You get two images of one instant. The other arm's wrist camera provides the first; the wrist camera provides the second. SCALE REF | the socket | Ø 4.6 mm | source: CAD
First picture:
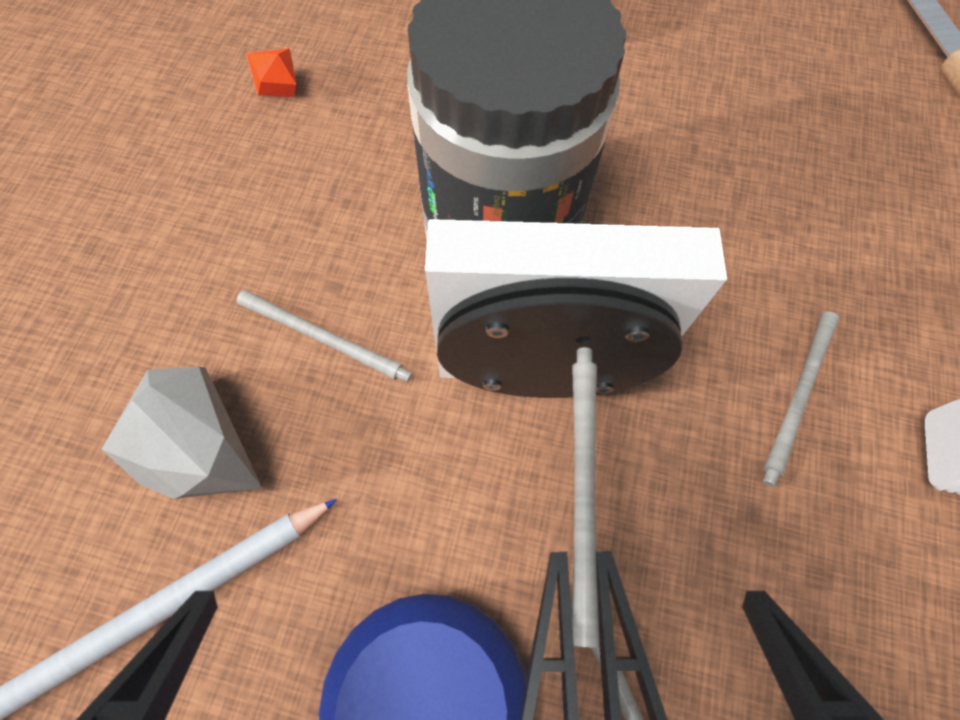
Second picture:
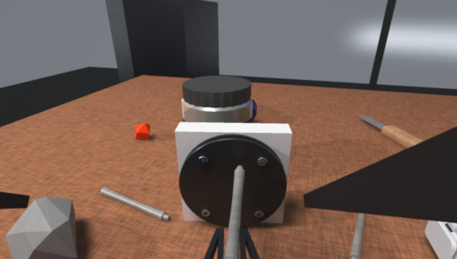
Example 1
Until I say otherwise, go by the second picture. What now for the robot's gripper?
Swing the gripped insert's rear end 3 degrees to the right, pivoting on its leading end. Shift the gripped insert 0.7 mm to the right and 3.7 mm further from the camera. Then guide it straight in.

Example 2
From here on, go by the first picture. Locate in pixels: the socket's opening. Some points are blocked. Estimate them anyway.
[584, 340]

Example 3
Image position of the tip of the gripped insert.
[584, 350]

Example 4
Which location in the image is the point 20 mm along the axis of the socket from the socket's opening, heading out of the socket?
[587, 409]

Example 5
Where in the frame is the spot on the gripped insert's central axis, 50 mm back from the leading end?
[584, 545]

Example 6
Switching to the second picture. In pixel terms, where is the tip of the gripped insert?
[240, 168]

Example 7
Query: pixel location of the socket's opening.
[241, 168]

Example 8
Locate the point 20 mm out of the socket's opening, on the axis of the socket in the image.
[241, 188]

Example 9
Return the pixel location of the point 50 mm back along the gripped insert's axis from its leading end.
[234, 228]

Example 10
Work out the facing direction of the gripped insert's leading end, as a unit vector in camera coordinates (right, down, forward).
[0.08, -0.39, 0.92]

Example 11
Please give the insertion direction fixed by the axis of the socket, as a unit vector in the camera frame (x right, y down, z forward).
[0.04, -0.41, 0.91]

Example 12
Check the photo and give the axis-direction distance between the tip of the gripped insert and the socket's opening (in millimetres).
4.8 mm

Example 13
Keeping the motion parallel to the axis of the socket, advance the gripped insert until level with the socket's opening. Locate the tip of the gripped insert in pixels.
[240, 163]

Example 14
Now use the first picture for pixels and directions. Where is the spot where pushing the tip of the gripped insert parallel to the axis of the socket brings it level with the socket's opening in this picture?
[583, 334]

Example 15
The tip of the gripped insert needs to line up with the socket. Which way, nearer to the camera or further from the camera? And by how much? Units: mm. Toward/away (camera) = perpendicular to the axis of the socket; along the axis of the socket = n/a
further, 3.7 mm

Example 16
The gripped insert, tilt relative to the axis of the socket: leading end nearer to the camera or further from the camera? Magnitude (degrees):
further, 2 degrees

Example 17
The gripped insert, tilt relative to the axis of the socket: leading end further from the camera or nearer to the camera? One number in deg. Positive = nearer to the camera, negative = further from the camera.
-2
